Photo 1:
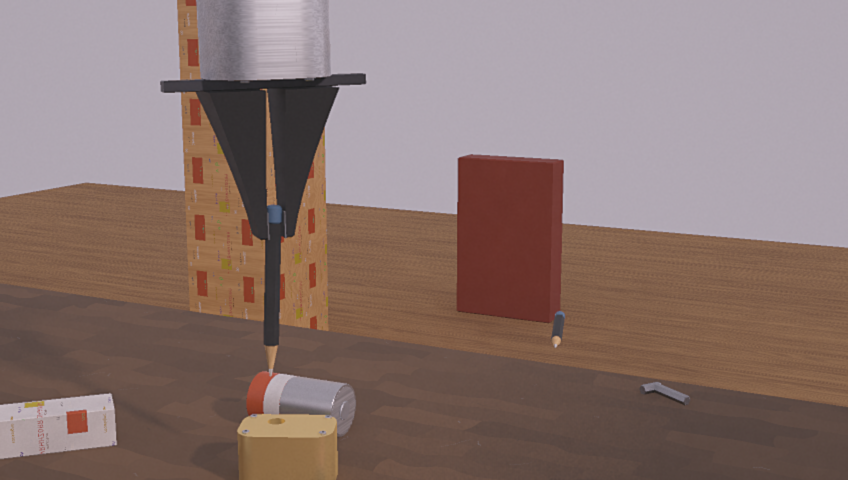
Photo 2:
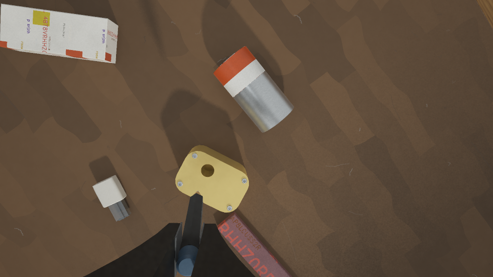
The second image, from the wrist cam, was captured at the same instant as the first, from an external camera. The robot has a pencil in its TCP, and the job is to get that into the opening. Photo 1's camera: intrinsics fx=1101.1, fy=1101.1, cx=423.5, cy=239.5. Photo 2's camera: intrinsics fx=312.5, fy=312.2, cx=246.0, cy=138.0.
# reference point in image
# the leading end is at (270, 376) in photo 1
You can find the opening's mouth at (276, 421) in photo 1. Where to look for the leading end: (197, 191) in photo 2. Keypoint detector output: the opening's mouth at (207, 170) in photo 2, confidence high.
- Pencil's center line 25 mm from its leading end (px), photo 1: (271, 332)
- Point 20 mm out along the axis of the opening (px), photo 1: (275, 387)
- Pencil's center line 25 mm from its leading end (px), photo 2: (196, 203)
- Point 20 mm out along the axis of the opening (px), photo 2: (206, 177)
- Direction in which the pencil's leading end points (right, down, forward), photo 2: [-0.11, -0.13, 0.99]
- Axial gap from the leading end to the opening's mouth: 29.6 mm
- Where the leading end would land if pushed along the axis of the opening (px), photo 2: (201, 180)
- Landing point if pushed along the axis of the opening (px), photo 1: (271, 426)

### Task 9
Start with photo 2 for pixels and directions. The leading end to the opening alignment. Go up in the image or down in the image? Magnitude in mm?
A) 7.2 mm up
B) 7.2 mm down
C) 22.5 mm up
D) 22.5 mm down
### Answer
A

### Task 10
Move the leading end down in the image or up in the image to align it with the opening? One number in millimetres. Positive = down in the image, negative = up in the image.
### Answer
-7.2

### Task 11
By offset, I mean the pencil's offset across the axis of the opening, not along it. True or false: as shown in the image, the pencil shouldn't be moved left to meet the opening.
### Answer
True

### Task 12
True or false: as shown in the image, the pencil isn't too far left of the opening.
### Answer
False

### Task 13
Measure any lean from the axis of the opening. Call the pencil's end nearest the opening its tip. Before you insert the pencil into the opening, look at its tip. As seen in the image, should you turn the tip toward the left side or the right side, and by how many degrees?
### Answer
The right side, 3 degrees

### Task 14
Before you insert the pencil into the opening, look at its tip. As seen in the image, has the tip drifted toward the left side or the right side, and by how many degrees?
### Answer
The left side, 3 degrees

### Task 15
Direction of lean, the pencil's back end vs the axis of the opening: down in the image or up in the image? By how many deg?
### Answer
0°

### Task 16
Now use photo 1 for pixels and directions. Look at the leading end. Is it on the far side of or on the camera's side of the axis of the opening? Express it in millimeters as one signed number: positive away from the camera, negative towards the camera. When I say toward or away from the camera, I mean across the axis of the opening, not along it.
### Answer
-8.4

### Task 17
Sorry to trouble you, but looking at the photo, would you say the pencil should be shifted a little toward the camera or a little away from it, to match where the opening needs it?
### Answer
away
